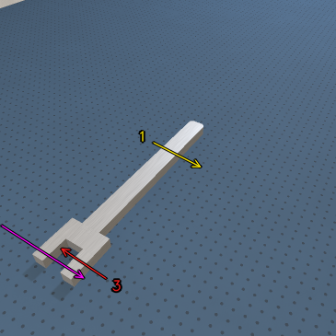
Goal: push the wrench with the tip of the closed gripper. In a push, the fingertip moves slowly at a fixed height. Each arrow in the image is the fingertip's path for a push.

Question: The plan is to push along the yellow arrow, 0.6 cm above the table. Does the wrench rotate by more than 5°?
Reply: Yes

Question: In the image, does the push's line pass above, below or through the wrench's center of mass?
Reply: Above it

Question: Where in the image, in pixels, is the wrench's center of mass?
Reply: (134, 189)

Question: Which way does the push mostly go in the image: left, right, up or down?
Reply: right
